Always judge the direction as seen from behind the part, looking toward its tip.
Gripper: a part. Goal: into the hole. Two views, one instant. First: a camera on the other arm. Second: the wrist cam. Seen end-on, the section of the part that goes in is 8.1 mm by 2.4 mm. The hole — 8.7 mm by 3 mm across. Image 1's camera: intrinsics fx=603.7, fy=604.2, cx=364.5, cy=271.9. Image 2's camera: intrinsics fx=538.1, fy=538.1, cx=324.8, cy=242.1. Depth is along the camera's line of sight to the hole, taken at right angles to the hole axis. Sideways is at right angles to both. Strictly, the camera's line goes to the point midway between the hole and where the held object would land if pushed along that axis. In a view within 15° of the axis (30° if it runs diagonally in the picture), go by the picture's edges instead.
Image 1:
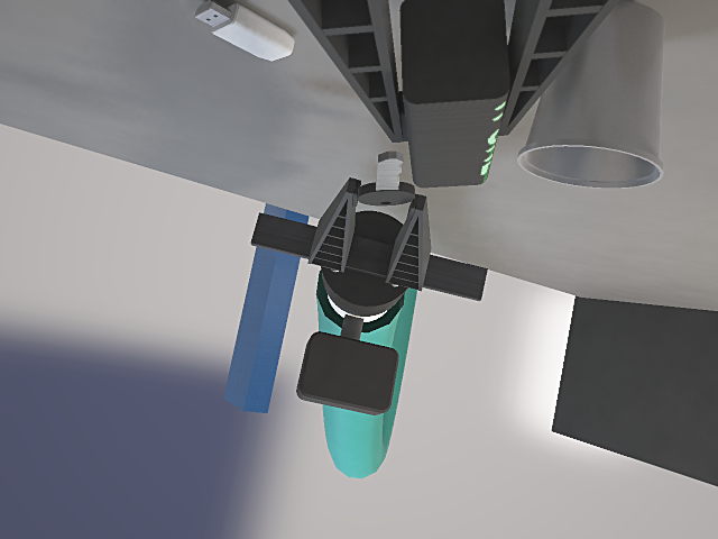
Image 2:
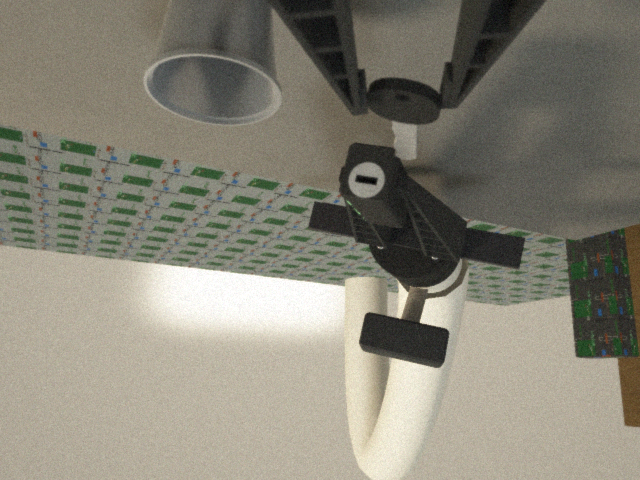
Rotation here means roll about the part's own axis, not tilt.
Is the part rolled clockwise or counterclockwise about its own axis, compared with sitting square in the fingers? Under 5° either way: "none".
Clockwise
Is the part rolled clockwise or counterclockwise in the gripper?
Clockwise
